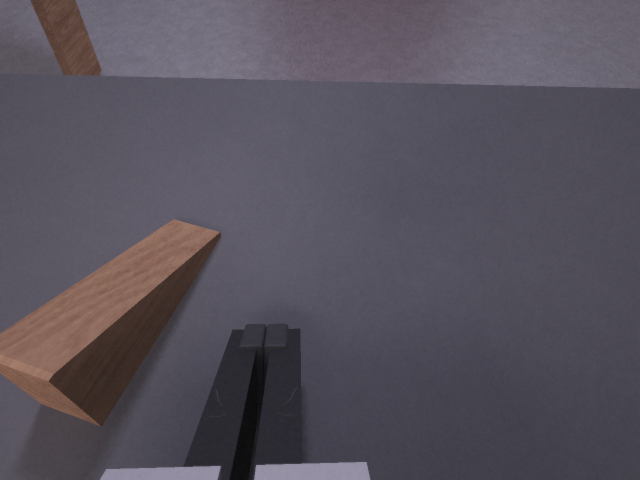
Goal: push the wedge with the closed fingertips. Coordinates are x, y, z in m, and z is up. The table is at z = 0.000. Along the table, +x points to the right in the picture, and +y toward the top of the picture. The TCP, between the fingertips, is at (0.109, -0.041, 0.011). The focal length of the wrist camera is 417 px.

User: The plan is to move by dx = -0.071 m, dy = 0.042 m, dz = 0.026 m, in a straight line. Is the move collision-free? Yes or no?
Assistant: No

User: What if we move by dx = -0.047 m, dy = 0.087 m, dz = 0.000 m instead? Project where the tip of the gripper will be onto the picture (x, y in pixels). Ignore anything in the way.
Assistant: (181, 179)
